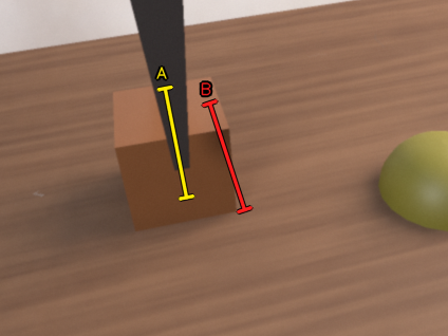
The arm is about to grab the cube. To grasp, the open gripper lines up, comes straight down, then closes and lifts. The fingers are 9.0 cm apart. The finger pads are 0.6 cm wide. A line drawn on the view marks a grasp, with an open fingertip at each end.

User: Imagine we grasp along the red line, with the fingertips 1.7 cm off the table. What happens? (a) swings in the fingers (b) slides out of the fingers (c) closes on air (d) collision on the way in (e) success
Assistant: e
